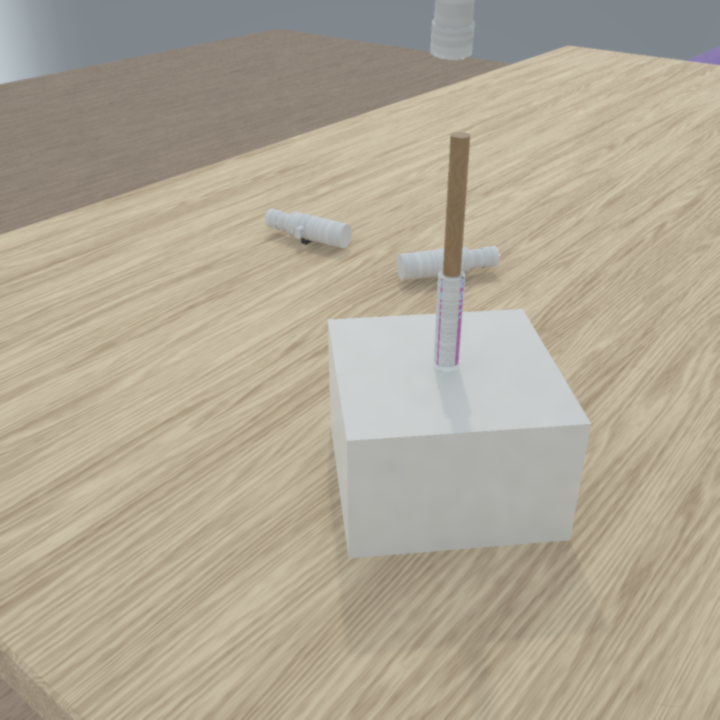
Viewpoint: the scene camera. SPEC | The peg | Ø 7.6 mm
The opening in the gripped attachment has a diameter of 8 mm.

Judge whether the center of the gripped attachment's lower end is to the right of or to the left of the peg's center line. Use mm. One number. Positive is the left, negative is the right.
5.2
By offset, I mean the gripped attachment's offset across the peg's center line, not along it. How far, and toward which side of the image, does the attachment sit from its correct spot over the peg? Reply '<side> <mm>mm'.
left 5.2mm
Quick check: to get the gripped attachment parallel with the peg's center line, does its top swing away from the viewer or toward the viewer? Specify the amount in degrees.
Away, 9 deg
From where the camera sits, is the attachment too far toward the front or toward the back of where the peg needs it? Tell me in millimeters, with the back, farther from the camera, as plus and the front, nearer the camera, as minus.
-2.8 mm
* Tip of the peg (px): [460, 134]
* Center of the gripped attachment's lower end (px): [451, 52]
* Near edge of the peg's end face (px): [460, 137]
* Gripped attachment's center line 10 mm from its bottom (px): [453, 23]
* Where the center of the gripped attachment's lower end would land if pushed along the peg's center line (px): [446, 136]
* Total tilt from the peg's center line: 9 deg
